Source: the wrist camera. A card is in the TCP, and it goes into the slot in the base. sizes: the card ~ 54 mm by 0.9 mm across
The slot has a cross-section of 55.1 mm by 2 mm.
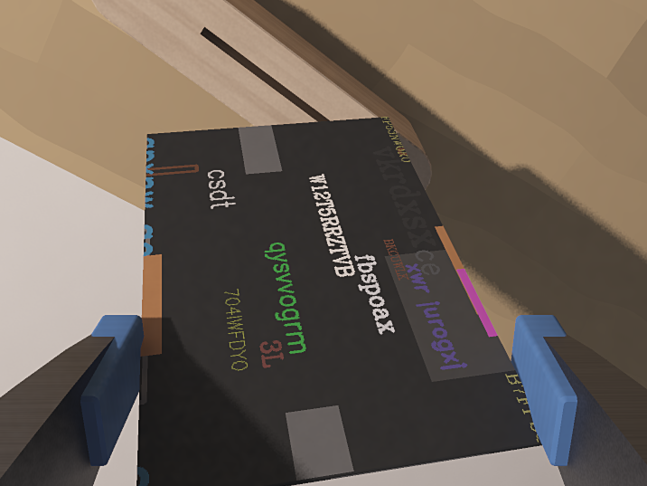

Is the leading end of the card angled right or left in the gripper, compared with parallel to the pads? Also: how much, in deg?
left, 11°
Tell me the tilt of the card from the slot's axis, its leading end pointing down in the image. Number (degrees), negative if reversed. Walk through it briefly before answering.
Leading end at (271, 126)
50 mm back along its center line: (307, 280)
If it were straight, that would be at (245, 199)
The difference has a component of 89.2 px down in the image
At about 5.74 px/mm, that's 89.2 / 5.74 = 15.5 mm
Its back end leans asin(15.5 / 50) = 18° that way, so its leading end points up in the image
Final answer: -18
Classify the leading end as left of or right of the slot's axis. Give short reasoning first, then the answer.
Leading end at (271, 126), slot at (298, 102)
Gap along the axis ≈ 13.5 mm
Pushed straight in, it lands at (275, 113)
Its miss has a component of 22.9 px left
Scale that way ≈ 4.14 px/mm
Offset = 22.9 / 4.14 = 5.5 mm
Final answer: left
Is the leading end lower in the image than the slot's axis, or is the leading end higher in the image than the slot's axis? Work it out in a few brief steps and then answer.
Leading end at (271, 126), slot at (298, 102)
Gap along the axis ≈ 13.5 mm
Pushed straight in, it lands at (275, 113)
Its miss has a component of 11.8 px down in the image
Scale that way ≈ 4.13 px/mm
Offset = 11.8 / 4.13 = 2.9 mm
Final answer: lower
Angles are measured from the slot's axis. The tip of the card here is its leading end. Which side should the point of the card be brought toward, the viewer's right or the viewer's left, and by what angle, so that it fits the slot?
The viewer's right, 11°
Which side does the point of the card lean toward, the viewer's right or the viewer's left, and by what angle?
The viewer's left, 11°
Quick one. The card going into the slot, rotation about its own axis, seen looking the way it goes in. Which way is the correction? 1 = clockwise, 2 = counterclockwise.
1
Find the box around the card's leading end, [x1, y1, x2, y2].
[153, 116, 382, 136]
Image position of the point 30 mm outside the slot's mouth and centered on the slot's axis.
(291, 130)
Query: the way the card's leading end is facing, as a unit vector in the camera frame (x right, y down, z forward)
[-0.19, -0.63, 0.75]
